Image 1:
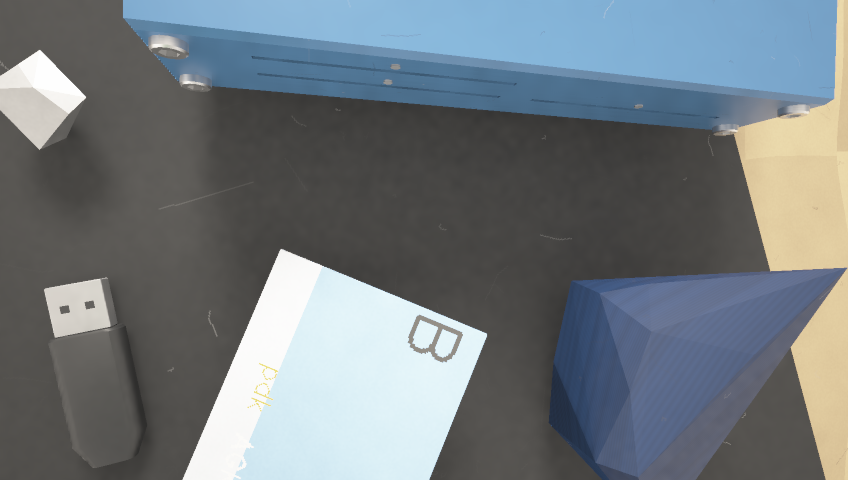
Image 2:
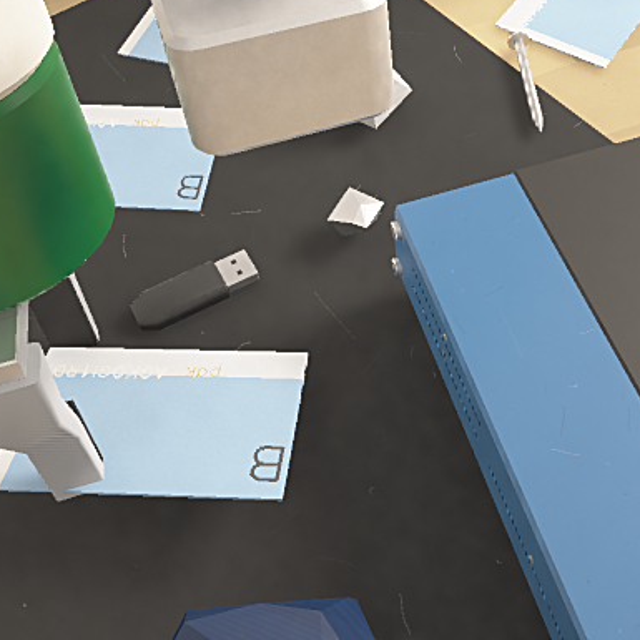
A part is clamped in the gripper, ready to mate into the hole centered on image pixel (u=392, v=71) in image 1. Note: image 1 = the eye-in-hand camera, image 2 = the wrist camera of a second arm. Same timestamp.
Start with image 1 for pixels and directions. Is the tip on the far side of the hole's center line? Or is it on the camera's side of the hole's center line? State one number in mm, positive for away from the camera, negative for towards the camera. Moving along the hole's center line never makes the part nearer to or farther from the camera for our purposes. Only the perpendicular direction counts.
17
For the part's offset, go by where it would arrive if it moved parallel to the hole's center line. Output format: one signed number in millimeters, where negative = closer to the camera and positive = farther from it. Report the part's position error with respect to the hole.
17
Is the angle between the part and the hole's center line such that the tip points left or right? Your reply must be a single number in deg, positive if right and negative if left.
21.4
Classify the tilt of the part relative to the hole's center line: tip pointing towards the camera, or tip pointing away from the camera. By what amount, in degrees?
1.5° away
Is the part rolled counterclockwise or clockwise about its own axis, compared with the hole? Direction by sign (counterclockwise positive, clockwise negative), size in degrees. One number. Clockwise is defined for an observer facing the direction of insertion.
14.3
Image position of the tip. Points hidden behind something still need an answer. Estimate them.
(383, 291)
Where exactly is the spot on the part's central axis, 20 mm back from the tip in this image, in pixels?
(351, 368)
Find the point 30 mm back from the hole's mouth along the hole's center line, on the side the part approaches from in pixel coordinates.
(389, 218)
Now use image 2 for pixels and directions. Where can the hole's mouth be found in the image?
(444, 342)
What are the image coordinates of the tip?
(296, 420)
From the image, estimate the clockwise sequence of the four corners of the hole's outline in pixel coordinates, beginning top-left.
(414, 270), (479, 421), (479, 423), (414, 273)
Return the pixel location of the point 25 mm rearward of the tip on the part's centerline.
(213, 418)
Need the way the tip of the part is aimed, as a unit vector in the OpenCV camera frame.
[1.00, 0.01, -0.09]
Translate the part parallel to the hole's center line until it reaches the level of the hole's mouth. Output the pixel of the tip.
(444, 374)
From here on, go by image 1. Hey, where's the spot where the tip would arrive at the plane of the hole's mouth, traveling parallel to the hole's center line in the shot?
(387, 96)
